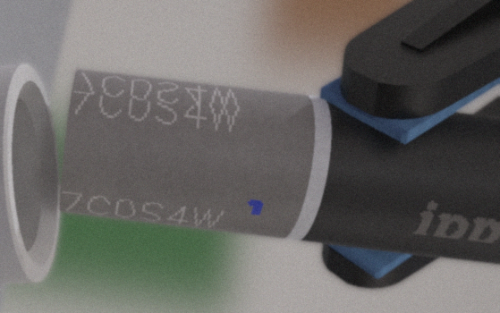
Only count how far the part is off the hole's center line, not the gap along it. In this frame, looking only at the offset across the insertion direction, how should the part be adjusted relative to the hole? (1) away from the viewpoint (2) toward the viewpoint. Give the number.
2
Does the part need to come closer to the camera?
Yes.
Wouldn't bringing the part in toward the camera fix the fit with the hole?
Yes
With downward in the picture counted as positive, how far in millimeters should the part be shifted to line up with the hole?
+4.3 mm
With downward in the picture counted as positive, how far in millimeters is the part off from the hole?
-4.3 mm
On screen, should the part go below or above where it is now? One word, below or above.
below
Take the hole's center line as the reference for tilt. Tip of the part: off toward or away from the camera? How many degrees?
Toward, 8°
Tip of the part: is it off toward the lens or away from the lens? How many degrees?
Toward the lens, 8°
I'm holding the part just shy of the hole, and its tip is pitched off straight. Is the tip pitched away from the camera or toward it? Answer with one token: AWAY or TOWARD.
TOWARD
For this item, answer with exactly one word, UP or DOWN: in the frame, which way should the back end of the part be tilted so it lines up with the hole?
UP
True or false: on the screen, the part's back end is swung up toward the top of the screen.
False
